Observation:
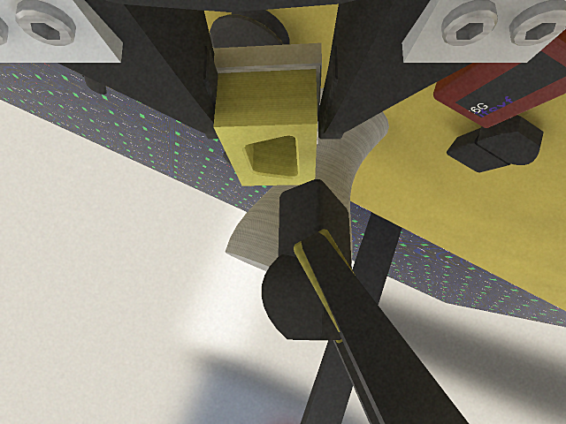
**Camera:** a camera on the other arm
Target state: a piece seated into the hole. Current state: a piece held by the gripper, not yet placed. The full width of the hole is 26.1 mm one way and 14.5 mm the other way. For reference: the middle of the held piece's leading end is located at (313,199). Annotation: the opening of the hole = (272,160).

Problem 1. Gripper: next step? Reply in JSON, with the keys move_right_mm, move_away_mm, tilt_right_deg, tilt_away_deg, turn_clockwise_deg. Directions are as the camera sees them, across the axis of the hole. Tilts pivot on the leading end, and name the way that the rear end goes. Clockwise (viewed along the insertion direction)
{"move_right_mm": -11.7, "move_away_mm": 3.1, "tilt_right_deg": 0, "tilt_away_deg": 2, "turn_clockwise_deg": 22}
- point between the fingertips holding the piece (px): (310,256)
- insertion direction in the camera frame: [0.01, -0.95, 0.32]
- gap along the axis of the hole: 13.7 mm
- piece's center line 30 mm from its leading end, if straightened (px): (315,312)
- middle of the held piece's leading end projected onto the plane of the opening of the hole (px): (312,155)
